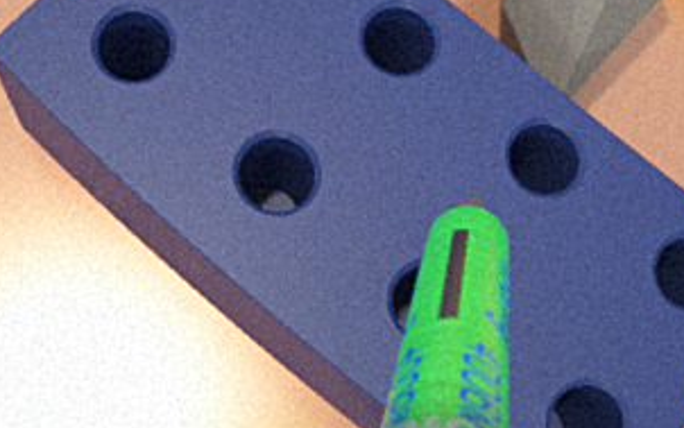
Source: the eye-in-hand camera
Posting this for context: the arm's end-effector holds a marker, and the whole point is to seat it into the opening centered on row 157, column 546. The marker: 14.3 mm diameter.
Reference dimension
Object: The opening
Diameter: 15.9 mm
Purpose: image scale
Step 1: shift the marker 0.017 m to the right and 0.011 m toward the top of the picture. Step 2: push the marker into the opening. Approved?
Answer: No. Swing the marker's tail end 13° to the right and 30° toward the top of the picture, pivoting on its leading end. Then make that move, and slide it straight in.
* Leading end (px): [474, 196]
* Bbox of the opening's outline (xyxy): [510, 122, 581, 192]
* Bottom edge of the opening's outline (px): [546, 192]
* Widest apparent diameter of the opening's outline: 74 px
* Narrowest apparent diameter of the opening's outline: 67 px
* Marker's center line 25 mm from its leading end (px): [469, 231]
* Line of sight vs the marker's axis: 15°
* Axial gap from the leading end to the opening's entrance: 0.005 m
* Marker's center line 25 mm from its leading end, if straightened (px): [504, 162]
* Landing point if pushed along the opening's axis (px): [468, 202]
